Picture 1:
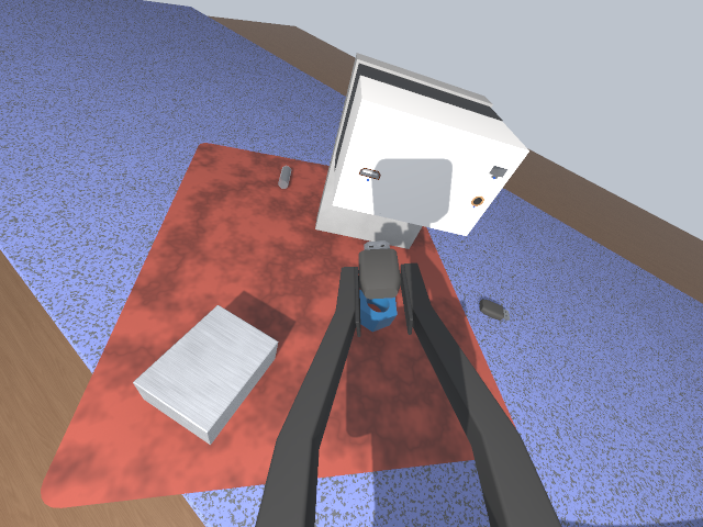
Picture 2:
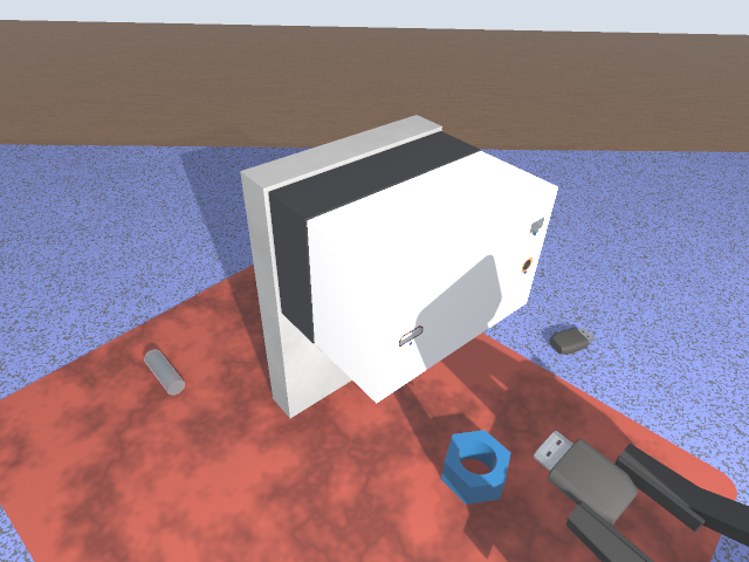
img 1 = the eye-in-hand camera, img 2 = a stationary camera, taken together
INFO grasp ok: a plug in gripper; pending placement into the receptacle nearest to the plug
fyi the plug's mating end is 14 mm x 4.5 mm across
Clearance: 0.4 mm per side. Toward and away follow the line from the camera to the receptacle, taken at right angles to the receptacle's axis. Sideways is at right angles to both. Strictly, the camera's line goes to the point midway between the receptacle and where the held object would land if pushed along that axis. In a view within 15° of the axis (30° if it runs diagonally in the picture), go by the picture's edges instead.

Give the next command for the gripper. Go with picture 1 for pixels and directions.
Turn the plug 20° clockwise, as seen from its back end. Then guide it straight in.
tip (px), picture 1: x=376, y=244
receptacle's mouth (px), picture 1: x=370, y=173
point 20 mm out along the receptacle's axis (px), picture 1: x=371, y=188
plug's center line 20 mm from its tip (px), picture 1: x=378, y=270
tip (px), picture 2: x=544, y=443
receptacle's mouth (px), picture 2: x=411, y=335
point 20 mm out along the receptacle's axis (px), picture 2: x=440, y=359
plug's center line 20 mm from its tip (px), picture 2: x=588, y=478
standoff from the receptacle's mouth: 78 mm
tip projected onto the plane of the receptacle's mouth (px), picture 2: x=410, y=335
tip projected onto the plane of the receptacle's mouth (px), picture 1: x=370, y=173
